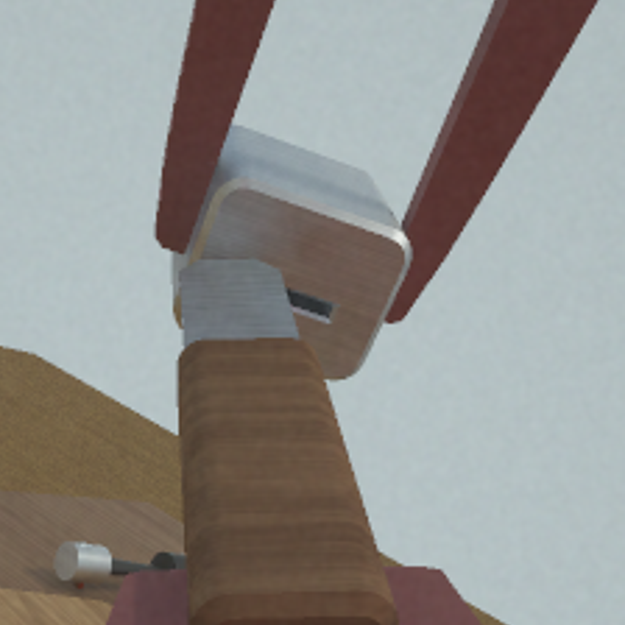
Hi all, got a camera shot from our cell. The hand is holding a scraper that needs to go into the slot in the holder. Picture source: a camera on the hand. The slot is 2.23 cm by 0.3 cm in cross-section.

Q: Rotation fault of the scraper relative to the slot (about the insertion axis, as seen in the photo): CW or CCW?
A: CCW
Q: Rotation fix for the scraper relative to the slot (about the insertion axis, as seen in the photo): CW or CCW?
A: CW
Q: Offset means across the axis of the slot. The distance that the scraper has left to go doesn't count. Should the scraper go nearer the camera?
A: No
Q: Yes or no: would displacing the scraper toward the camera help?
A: No
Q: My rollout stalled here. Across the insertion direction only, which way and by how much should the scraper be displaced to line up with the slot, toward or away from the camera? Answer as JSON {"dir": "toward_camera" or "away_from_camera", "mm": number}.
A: {"dir": "away_from_camera", "mm": 11.3}
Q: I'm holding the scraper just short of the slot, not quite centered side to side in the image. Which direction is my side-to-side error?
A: Leftward.
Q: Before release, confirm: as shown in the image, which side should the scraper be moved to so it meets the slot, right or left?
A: Right
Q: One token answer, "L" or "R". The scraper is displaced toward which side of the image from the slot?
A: L
